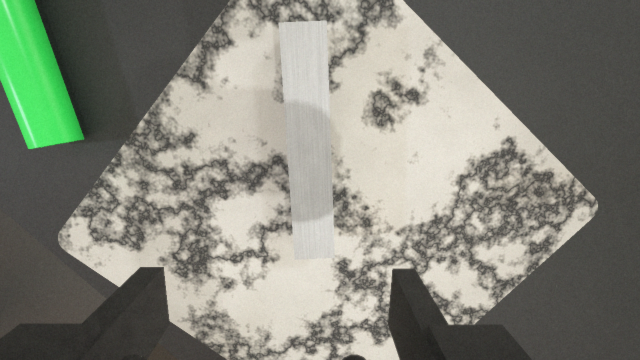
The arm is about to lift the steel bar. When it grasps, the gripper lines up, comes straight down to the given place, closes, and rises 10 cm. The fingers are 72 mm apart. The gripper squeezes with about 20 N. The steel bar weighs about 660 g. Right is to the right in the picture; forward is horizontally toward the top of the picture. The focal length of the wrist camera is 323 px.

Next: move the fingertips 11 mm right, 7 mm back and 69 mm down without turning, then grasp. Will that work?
No.

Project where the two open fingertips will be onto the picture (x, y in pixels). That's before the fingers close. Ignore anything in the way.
[245, 231] and [379, 233]

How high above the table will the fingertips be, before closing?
34 mm
